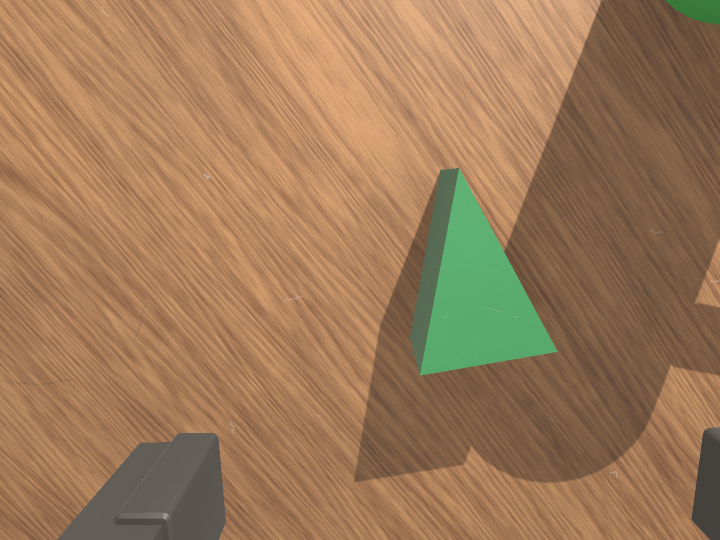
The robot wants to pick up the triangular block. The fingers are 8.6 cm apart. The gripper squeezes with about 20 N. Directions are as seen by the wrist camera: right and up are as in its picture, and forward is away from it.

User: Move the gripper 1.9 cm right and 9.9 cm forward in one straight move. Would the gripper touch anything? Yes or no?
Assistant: No

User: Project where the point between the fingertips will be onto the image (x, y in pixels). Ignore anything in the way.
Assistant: (453, 366)

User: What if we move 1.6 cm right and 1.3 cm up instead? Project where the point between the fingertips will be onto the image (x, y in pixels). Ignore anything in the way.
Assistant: (543, 406)

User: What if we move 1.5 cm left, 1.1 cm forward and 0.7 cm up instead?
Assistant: (372, 417)
